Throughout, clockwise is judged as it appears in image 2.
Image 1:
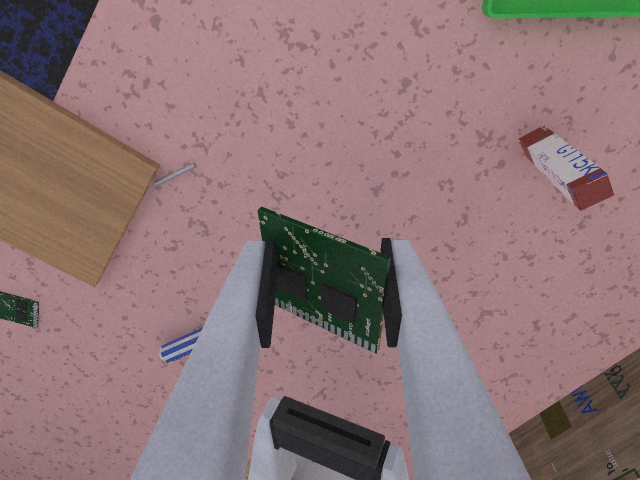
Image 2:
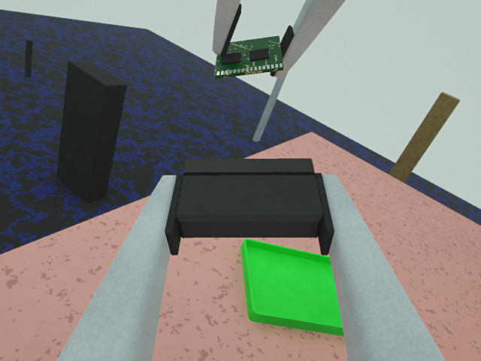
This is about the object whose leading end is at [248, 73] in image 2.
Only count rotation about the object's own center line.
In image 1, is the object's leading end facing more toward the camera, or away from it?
Away

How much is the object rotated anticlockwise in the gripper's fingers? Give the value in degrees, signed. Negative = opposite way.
30

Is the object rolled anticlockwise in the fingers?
Yes
